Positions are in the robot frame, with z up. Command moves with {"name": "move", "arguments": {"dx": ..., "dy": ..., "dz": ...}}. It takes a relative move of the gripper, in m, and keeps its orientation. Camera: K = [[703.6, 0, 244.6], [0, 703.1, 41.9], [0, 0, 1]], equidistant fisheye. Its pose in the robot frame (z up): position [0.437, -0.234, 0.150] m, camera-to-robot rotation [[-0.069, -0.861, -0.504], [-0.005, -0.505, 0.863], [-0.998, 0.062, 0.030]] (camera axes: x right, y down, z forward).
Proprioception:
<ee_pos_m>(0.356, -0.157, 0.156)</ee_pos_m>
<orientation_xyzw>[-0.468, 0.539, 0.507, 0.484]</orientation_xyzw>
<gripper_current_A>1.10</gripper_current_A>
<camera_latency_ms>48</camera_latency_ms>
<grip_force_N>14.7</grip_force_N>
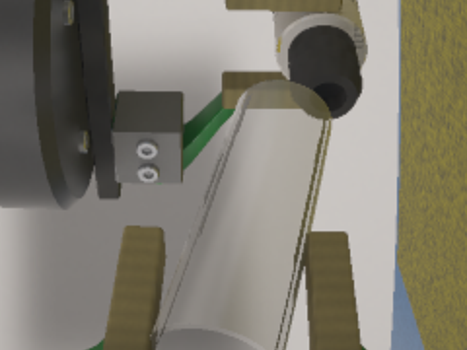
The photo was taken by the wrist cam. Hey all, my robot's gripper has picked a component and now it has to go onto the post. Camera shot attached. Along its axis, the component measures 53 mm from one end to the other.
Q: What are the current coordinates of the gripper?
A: (0.356, -0.157, 0.156)
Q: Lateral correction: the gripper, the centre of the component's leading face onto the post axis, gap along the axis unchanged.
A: {"name": "move", "arguments": {"dx": -0.006, "dy": 0.000, "dz": -0.009}}
